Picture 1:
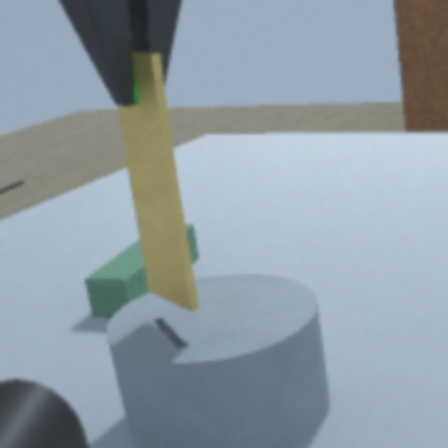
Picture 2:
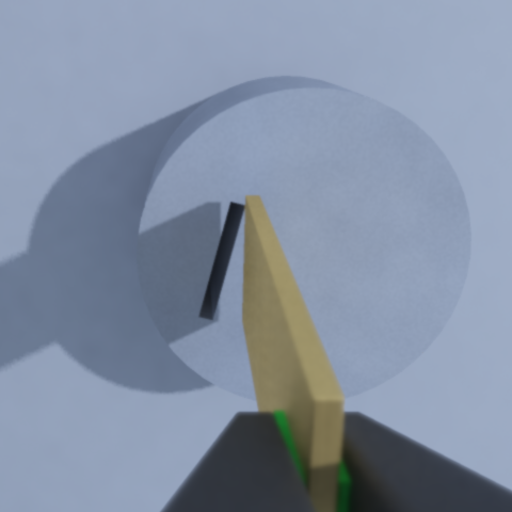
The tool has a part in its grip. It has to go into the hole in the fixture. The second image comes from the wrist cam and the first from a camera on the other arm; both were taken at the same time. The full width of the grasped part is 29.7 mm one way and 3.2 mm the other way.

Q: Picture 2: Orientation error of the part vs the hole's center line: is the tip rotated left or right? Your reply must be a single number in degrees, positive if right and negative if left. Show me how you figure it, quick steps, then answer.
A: Tip at [250, 259]
50 mm back along its center line: [276, 356]
If it were straight, that would be at [276, 356]
The difference has a component of 0.0 px left
At about 6.31 px/mm, that's 0.0 / 6.31 = 0.0 mm
Its tail end leans asin(0.0 / 50) = 0° that way
Answer: 0
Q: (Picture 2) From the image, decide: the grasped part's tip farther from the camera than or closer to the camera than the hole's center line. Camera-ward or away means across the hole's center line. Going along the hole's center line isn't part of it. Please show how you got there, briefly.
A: Picture 2: tip at [250, 259], hole at [221, 262]
Picture 1: tip at [173, 300], hole at [169, 332]
Let g be the gap along the axis, d the offset away from picture 2's camera, and s the offset to the right in picture 2
s ≈ 6.8 mm
In picture 2 it looks 0.1 mm out along the axis: 0.32 g + 0.95 d - 0.06 s = 0.1
In picture 1 it looks 11.0 mm out along the axis: 0.92 g - 0.31 d + 0.25 s = 11.0
Solving: g = 9.2 mm, d = -2.6 mm
Answer: closer
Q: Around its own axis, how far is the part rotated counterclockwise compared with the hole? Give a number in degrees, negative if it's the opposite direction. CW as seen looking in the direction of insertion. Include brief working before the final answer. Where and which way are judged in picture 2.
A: Across its tip, its midline runs from [243, 259] to [257, 259]
Matched to the hole, that would run from [243, 257] to [257, 260]
So it's rolled about 14° counterclockwise
Answer: 14
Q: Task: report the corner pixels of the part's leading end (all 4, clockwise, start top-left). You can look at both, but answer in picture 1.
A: [149, 292], [156, 290], [199, 309], [192, 312]
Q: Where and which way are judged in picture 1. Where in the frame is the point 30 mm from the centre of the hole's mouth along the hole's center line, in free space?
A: [155, 254]
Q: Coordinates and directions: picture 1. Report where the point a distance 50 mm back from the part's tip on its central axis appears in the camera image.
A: [150, 167]
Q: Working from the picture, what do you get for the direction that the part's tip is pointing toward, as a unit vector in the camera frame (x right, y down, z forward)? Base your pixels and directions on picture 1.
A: [0.11, 0.97, 0.22]
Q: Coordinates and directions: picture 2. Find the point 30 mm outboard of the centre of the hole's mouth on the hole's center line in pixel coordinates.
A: [227, 309]
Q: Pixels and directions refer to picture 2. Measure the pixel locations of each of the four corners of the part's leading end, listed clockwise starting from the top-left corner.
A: [245, 195], [259, 195], [255, 319], [241, 319]
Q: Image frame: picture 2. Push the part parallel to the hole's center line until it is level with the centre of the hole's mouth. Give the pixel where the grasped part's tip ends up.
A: [247, 247]
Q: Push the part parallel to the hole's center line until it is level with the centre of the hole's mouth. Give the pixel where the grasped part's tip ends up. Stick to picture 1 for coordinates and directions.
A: [177, 323]
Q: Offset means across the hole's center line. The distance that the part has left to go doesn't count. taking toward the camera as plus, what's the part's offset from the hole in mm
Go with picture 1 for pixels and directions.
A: -6.3 mm
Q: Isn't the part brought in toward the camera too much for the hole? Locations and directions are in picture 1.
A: No
